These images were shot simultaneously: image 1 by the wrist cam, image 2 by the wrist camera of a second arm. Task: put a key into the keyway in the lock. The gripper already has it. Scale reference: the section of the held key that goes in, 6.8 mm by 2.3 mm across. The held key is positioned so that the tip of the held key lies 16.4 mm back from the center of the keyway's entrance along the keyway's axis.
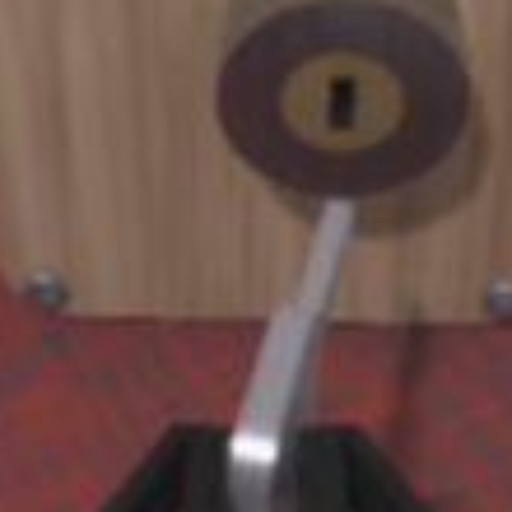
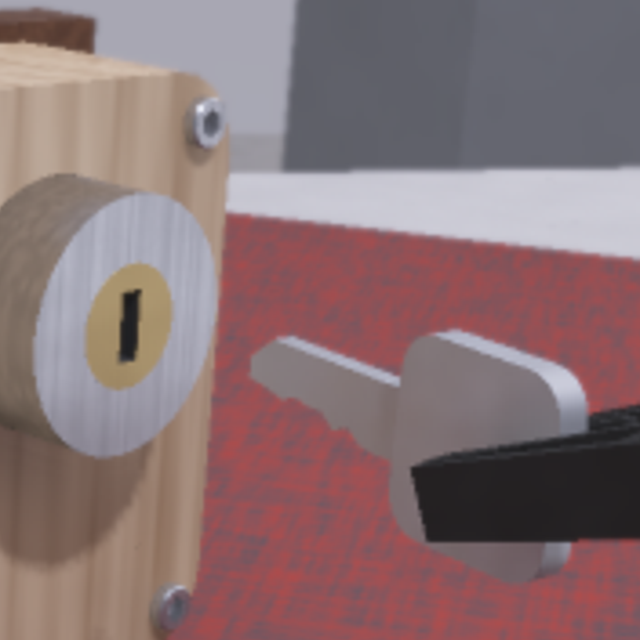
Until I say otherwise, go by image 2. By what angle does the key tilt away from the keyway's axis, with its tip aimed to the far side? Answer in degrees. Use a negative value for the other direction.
11
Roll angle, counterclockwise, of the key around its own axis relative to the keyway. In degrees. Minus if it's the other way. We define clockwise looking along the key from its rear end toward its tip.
0
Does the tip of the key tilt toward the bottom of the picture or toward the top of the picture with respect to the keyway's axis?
Up
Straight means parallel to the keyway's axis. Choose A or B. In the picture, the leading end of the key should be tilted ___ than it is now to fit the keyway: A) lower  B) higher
A
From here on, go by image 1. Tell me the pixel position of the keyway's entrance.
(342, 103)
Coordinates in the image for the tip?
(344, 209)
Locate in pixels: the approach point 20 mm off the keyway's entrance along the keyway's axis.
(343, 234)
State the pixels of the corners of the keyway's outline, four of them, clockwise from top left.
(330, 75), (356, 75), (353, 130), (328, 129)
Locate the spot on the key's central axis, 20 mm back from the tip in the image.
(300, 359)
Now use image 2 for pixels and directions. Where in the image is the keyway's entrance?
(129, 326)
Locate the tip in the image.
(259, 365)
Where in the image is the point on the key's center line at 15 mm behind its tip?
(367, 408)
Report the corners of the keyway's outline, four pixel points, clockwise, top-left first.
(122, 292), (140, 288), (136, 360), (117, 364)
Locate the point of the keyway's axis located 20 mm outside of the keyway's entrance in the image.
(289, 372)
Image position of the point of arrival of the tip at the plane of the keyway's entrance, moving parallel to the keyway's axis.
(129, 327)
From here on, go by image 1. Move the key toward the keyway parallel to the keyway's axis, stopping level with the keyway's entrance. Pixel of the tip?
(343, 104)
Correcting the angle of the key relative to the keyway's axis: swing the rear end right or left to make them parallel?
Right
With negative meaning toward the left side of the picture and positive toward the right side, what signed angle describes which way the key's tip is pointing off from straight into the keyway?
+12°
